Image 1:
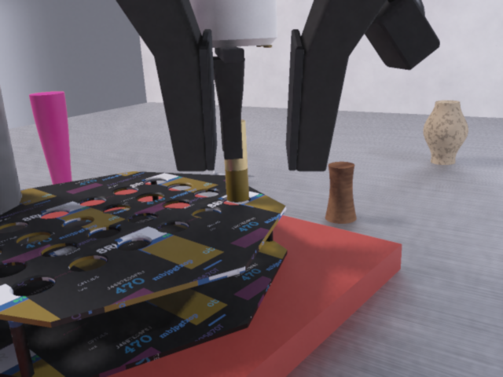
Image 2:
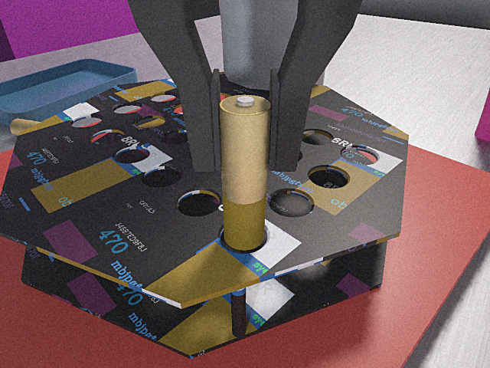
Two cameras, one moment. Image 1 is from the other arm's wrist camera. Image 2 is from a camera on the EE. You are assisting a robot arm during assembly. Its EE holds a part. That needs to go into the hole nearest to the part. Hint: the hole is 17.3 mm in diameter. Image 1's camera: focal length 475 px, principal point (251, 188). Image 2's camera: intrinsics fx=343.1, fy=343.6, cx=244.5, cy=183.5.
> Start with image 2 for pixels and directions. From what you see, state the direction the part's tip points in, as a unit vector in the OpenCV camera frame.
[-0.01, 0.81, 0.58]
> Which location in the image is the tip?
(243, 236)
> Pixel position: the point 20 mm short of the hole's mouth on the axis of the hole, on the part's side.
(243, 189)
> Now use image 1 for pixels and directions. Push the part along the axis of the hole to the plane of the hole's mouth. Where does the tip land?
(238, 199)
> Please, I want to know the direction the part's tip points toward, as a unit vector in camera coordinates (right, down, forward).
[0.05, 0.95, 0.30]
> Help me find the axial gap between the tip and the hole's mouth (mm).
0.2
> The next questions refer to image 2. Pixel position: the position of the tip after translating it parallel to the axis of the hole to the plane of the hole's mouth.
(243, 236)
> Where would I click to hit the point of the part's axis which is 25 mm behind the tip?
(244, 178)
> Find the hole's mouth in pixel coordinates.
(243, 234)
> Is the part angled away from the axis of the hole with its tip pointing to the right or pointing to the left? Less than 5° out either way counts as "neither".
neither
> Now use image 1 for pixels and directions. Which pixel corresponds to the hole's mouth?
(236, 199)
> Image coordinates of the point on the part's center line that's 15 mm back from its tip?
(236, 176)
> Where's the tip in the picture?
(238, 199)
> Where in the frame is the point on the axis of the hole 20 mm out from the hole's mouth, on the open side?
(234, 169)
